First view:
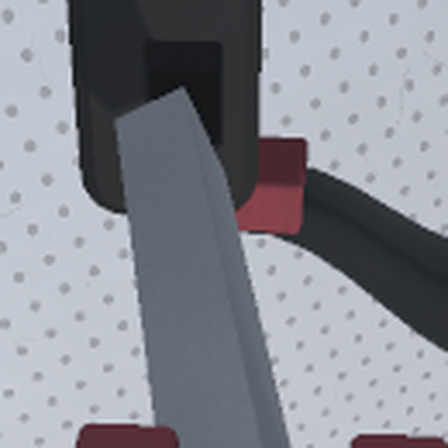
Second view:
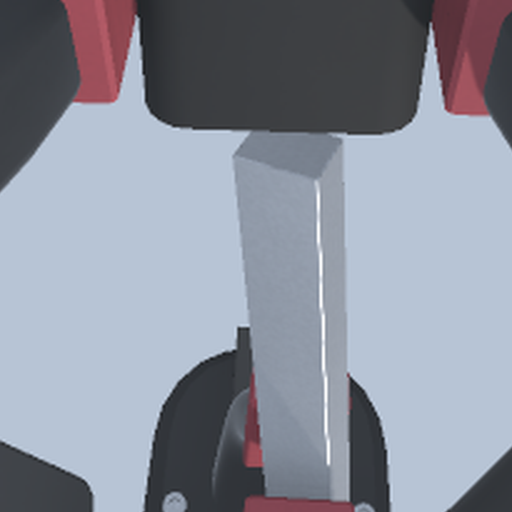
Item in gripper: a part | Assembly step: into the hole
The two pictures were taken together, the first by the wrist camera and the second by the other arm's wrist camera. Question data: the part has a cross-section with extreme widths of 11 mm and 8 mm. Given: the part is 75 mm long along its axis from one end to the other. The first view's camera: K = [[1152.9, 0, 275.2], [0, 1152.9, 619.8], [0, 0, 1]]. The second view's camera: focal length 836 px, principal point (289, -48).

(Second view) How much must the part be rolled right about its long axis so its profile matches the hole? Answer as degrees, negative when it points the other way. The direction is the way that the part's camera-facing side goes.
+24.4
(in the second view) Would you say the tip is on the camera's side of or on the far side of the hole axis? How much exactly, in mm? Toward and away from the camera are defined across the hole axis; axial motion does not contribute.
Far side, 1 mm
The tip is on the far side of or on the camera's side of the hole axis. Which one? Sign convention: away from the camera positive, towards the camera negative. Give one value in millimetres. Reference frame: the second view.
+1
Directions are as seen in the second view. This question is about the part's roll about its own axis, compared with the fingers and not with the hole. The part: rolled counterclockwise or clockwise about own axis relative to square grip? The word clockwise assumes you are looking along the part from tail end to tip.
Counterclockwise
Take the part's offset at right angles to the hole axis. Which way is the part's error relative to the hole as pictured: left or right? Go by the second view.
Right
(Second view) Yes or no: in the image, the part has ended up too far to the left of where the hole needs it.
No
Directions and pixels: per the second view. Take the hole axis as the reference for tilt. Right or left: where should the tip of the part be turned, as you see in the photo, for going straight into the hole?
right
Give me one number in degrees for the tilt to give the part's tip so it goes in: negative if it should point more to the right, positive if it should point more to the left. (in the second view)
-4.3°
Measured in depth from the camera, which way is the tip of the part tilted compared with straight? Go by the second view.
Away from the camera
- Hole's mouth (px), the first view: (183, 95)
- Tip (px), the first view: (171, 148)
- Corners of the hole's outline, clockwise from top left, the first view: (144, 41), (221, 43), (220, 146), (148, 145)
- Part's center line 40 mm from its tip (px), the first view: (215, 382)
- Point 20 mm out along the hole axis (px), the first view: (184, 173)
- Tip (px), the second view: (288, 146)
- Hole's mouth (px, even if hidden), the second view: (276, 87)
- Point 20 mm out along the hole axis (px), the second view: (273, 208)
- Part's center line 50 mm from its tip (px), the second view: (303, 412)
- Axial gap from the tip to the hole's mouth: 10 mm
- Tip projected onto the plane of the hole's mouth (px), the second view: (291, 79)
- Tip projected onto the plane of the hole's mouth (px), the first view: (172, 109)
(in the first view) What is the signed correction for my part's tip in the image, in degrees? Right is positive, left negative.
5.5°
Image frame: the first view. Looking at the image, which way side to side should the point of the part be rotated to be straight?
Right
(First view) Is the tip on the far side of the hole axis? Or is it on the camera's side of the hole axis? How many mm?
Far side, 2 mm
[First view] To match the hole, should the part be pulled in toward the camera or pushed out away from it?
Pulled in
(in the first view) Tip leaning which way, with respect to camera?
Toward the camera.
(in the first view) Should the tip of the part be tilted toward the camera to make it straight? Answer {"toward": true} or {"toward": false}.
{"toward": false}
